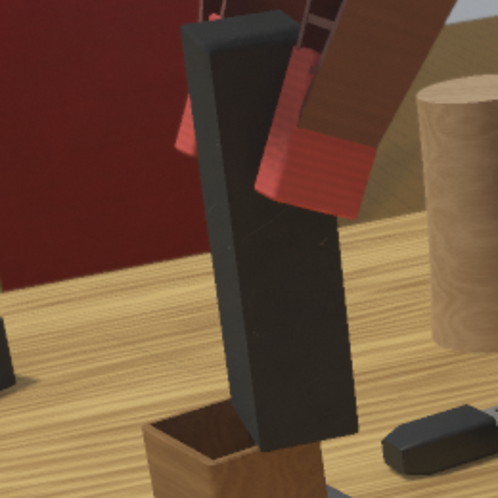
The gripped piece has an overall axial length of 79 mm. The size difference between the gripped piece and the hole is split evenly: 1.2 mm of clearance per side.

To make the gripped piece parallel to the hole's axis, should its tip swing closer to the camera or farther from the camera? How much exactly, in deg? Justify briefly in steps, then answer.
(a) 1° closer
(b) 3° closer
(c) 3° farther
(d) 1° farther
If it were straight, the gripped piece would be seen about 70° from end-on
It's seen about 67° from end-on
Its top leans 70 - 67 = 3° closer to the camera, so its tip points farther from the camera
Answer: b
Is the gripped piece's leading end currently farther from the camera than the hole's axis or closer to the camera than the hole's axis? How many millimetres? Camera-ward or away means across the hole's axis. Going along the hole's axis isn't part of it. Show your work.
Tip at (294, 420), hole at (228, 426)
Gap along the axis ≈ 2.1 mm
Pushed straight in, it lands at (295, 430)
Its miss has a component of 13.9 px closer to the camera
Scale that way ≈ 1.7 px/mm
Offset = 13.9 / 1.7 = 8.2 mm
Answer: Closer, 8.2 mm
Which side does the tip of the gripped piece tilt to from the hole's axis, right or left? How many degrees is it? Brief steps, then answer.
Tip at (294, 420)
50 mm back along its center line: (265, 182)
If it were straight, that would be at (259, 180)
The difference has a component of 5.1 px right
At about 5.18 px/mm, that's 5.1 / 5.18 = 1.0 mm
Its top leans asin(1.0 / 50) = 1° that way, so its tip points left
Answer: Left, 1°
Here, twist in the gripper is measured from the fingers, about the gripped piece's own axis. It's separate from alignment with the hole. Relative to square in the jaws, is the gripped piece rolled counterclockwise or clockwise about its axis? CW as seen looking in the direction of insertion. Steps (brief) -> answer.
Across its tip, its midline runs from (249, 429) to (338, 411)
Square in the fingers, that would run from (252, 432) to (335, 408)
So it's rolled about 11° clockwise
Answer: Clockwise
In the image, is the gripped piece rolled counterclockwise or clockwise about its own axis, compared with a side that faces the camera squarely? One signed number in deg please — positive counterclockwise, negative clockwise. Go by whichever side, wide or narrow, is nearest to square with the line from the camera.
12
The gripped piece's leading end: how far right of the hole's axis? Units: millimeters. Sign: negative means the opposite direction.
13.6
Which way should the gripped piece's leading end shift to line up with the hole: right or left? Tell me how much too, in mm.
Left, 13.6 mm
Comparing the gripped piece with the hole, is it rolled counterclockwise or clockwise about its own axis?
Clockwise
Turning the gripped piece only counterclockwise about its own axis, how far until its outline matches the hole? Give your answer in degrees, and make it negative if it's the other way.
16
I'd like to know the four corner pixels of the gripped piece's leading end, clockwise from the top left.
(235, 407), (323, 390), (355, 434), (263, 452)
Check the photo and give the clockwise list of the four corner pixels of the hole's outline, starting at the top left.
(149, 424), (242, 394), (310, 427), (213, 460)
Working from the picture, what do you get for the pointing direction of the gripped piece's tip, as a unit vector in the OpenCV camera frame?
[0.09, 0.88, 0.46]
